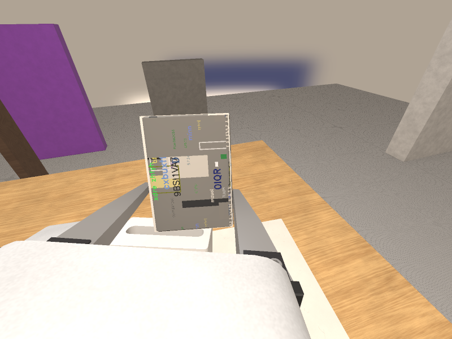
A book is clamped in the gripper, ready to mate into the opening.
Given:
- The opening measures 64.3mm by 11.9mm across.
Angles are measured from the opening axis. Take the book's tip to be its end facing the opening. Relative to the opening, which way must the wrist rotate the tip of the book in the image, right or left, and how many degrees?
Left, 3 degrees

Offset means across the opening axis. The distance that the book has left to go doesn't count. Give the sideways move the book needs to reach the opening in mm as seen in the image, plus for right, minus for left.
-24.3 mm

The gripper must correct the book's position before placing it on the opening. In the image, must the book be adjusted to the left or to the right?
To the left

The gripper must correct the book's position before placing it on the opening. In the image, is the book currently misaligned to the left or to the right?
To the right

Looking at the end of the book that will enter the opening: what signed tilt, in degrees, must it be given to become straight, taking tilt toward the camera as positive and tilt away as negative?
-4°

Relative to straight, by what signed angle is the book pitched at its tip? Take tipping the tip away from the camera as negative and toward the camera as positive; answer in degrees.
+4°

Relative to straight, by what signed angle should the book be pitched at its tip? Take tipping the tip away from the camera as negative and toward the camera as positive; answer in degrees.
-4°

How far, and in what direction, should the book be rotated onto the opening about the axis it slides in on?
6 degrees clockwise

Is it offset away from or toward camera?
Toward

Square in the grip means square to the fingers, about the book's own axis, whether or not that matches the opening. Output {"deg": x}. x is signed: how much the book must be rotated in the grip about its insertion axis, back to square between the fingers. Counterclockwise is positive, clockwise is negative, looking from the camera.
{"deg": -3}
